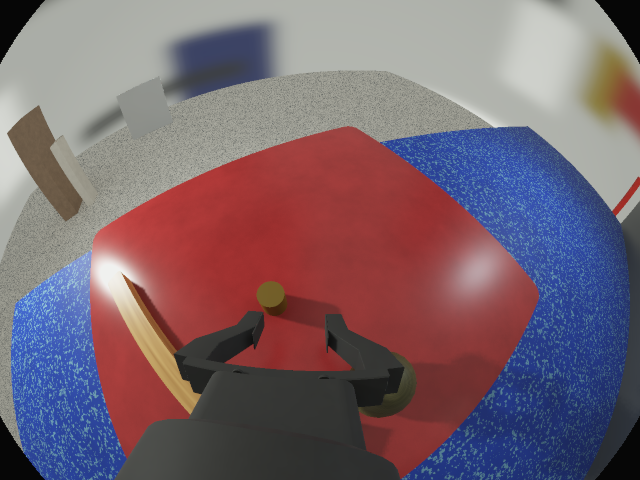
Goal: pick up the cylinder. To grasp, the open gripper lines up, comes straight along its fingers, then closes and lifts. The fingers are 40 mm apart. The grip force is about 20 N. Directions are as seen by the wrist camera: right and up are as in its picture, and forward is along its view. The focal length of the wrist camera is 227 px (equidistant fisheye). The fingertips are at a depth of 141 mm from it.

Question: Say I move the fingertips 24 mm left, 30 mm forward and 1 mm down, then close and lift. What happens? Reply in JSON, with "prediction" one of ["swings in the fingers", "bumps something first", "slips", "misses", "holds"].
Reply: {"prediction": "misses"}

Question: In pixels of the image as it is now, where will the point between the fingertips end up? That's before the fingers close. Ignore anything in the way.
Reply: (268, 308)

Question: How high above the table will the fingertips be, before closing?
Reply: 28 mm

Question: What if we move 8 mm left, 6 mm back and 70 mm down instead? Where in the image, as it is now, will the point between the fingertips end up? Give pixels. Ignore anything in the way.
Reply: (286, 406)

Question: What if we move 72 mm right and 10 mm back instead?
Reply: (406, 322)

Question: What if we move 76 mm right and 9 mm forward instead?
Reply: (402, 313)

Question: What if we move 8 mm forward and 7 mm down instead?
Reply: (295, 326)

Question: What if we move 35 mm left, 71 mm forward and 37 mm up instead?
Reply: (265, 256)

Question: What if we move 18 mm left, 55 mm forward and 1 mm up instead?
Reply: (280, 297)

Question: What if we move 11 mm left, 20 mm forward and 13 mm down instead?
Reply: (282, 326)
